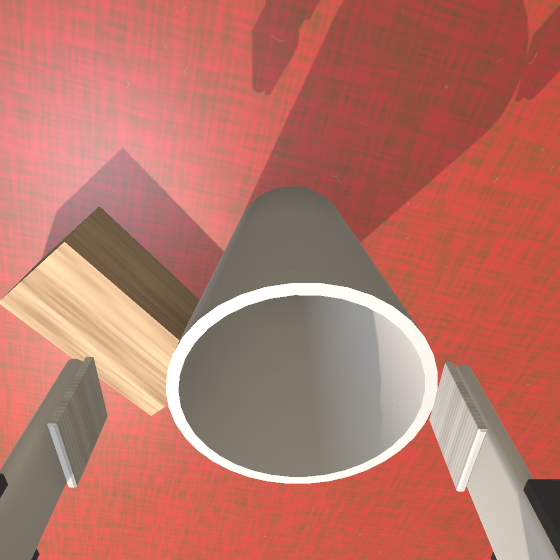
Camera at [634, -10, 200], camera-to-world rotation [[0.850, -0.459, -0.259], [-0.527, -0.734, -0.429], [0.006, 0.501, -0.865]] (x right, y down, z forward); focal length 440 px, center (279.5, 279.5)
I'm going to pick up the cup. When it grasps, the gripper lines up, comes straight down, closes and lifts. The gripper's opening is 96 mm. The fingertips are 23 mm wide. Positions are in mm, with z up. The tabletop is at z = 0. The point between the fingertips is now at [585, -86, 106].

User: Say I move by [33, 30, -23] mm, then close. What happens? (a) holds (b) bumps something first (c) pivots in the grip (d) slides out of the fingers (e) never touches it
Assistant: d
